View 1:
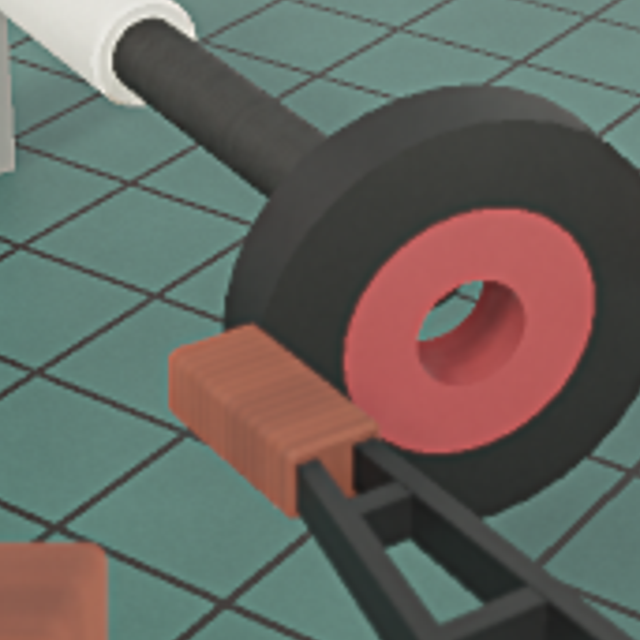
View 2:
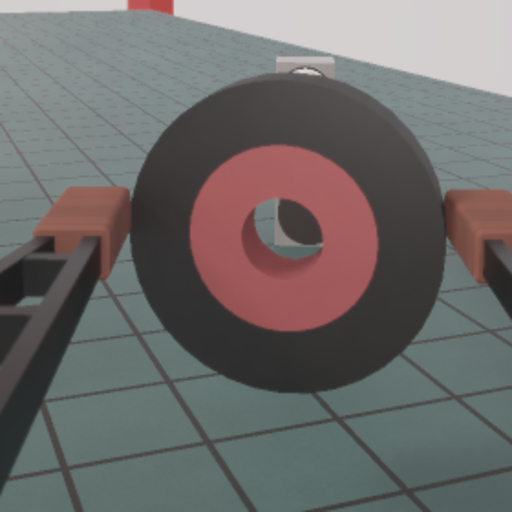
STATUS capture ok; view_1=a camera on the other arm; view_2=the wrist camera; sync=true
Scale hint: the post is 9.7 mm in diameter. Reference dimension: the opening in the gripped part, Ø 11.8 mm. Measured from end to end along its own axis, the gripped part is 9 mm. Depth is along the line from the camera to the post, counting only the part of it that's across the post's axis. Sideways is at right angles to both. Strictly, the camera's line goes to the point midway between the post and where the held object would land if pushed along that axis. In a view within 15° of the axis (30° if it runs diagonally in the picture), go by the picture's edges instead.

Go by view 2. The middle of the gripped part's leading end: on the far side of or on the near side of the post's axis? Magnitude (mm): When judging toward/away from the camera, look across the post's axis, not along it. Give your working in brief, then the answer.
View 2: leading end at (292, 220), post at (309, 214)
View 1: leading end at (430, 289), post at (432, 268)
Let g be the gap along the axis, d the offset away from view 2's camera, and s the offset to the right in view 2
s ≈ -2.5 mm
In view 2 it looks 0.8 mm out along the axis: 0.27 g + 0.96 d + 0.03 s = 0.8
In view 1 it looks 1.1 mm out along the axis: 0.69 g + 0.51 d + 0.51 s = 1.1
Solving: g = 3.5 mm, d = -0.1 mm
Answer: 0.1 mm to the near side
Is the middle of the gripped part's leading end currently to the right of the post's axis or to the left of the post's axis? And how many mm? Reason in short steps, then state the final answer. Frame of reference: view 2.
Leading end at (292, 220), post at (309, 214)
Gap along the axis ≈ 3.5 mm
Pushed straight on, it lands at (292, 214)
Its miss has a component of 16.4 px left
Scale that way ≈ 6.46 px/mm
Offset = 16.4 / 6.46 = 2.5 mm
Answer: 2.5 mm left
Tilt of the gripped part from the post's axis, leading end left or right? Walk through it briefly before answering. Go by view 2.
Leading end at (292, 220)
10 mm back along its center line: (281, 240)
If it were straight, that would be at (291, 240)
The difference has a component of 10.7 px left
At about 7.08 px/mm, that's 10.7 / 7.08 = 1.5 mm
Its rear end leans asin(1.5 / 10) = 9° that way, so its leading end points right
Answer: right
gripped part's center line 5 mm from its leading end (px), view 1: (452, 312)
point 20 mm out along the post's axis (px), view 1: (548, 355)
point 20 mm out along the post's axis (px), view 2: (310, 255)
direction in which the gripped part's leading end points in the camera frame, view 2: [0.22, -0.09, 0.97]
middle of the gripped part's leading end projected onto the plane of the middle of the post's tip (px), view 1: (411, 274)
